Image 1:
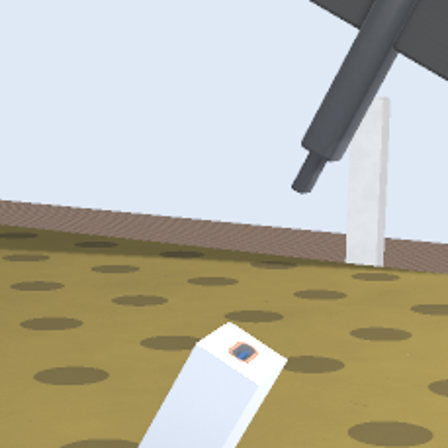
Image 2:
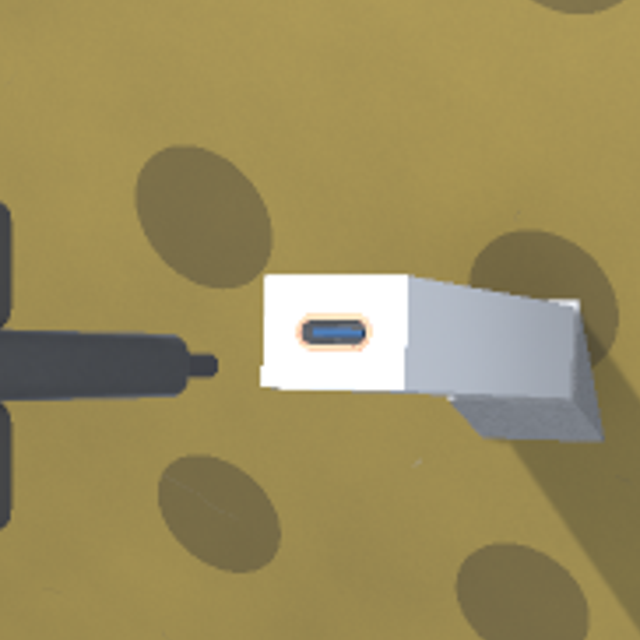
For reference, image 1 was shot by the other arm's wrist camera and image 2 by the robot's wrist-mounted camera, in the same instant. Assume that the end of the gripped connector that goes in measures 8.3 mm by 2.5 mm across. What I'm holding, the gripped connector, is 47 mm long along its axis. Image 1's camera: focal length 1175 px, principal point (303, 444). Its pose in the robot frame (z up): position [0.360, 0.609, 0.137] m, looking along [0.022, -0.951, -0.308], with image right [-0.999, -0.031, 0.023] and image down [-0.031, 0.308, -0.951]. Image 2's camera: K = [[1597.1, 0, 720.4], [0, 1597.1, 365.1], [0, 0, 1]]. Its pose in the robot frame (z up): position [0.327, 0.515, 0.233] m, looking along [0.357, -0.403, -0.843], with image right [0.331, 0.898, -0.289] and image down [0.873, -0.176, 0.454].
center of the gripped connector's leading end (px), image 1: (300, 190)
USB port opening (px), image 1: (243, 352)
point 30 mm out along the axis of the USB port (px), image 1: (325, 210)
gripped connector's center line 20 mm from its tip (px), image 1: (358, 82)
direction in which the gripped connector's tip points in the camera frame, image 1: [-0.48, 0.82, 0.31]
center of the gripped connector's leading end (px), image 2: (186, 365)
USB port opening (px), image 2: (333, 332)
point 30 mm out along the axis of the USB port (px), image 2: (169, 314)
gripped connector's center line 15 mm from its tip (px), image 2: (70, 365)
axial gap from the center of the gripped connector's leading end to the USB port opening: 31.3 mm
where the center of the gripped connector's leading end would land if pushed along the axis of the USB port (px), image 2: (355, 376)
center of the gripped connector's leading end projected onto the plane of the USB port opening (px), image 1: (215, 340)
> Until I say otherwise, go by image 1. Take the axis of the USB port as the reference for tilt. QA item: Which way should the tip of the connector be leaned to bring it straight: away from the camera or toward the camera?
The tip should be leaned 4° away from the camera.
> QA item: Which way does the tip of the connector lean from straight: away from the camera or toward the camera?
The tip leans 4° toward the camera.
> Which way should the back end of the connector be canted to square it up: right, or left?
It should be canted right.
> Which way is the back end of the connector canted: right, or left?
It's canted left.
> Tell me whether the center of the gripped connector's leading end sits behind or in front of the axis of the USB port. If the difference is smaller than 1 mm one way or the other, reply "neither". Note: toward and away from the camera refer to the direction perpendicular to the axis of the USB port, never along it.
in front
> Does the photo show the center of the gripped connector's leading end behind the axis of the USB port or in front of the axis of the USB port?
in front
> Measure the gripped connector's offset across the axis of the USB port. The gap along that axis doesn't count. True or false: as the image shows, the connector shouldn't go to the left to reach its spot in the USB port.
True
